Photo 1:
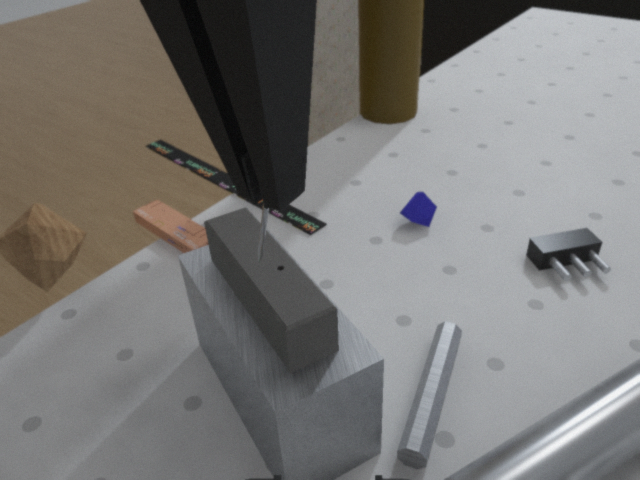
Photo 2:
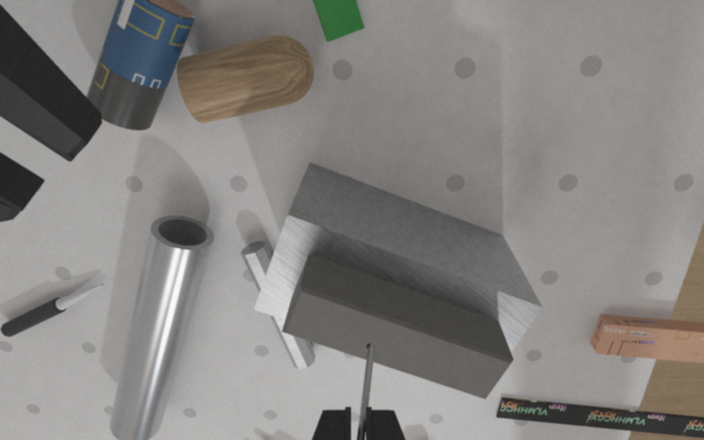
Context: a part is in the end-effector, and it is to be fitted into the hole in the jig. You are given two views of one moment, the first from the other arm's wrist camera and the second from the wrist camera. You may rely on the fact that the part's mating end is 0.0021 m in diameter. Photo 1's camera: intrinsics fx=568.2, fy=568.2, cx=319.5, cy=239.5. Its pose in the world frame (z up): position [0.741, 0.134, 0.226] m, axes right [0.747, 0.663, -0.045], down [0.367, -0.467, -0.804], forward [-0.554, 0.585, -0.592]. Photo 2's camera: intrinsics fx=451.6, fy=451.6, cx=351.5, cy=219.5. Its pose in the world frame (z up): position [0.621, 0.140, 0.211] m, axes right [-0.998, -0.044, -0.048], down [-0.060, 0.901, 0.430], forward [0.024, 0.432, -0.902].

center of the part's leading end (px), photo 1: [259, 262]
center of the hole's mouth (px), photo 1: [280, 267]
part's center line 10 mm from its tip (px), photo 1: [262, 238]
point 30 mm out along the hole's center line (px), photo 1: [272, 199]
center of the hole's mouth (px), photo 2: [370, 346]
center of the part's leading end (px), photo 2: [372, 341]
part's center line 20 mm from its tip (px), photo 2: [365, 401]
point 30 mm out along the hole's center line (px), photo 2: [369, 420]
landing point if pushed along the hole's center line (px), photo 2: [372, 323]
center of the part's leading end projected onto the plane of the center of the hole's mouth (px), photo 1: [261, 281]
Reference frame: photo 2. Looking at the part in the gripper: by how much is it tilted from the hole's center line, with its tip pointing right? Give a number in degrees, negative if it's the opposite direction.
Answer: 5
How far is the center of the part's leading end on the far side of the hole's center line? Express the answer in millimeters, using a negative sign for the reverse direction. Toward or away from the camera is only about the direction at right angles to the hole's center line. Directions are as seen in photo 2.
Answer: -10
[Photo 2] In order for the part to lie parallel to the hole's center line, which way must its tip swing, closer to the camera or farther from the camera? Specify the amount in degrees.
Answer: 12° farther
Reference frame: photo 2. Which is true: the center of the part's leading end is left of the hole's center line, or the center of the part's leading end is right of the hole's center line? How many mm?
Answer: 1 mm right
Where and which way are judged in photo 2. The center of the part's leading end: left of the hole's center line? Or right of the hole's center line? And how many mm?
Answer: 1 mm right
